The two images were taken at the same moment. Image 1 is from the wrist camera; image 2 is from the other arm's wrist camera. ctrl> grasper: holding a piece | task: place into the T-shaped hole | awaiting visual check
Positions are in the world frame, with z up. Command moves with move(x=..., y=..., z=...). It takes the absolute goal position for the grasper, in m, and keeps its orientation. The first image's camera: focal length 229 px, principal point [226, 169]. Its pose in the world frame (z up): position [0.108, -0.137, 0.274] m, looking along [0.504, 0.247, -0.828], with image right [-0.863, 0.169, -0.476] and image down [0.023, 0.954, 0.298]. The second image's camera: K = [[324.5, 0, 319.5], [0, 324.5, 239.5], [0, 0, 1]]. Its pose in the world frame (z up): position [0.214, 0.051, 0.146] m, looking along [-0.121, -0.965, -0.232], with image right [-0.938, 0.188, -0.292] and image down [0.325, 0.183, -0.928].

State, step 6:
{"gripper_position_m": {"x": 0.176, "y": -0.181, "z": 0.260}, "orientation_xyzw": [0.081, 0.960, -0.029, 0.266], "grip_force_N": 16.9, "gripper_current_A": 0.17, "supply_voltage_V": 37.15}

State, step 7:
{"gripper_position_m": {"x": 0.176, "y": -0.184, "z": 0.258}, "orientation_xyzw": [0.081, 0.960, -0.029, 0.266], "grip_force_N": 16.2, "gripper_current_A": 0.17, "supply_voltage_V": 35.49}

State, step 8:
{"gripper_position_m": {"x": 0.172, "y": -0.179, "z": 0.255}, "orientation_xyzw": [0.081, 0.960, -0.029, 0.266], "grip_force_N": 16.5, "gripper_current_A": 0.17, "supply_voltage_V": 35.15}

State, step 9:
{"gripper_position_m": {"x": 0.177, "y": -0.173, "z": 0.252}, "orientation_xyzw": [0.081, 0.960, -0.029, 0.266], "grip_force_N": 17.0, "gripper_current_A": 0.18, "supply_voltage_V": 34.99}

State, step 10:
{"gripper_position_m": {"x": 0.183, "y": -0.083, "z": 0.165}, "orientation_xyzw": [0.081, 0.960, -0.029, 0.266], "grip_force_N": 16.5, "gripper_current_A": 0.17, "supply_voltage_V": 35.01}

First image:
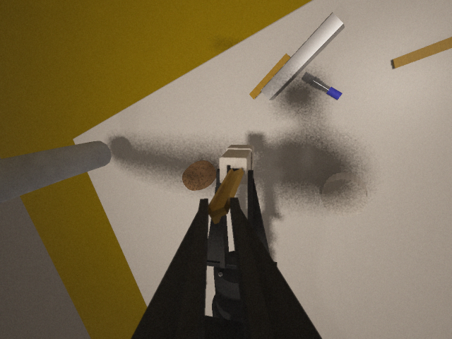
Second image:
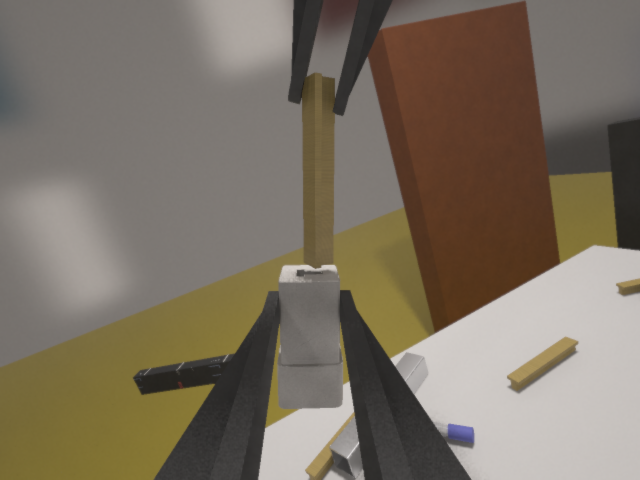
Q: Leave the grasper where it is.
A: move(x=0.183, y=-0.083, z=0.165)
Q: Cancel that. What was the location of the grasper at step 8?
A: {"x": 0.172, "y": -0.179, "z": 0.255}
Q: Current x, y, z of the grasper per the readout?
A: {"x": 0.183, "y": -0.083, "z": 0.165}
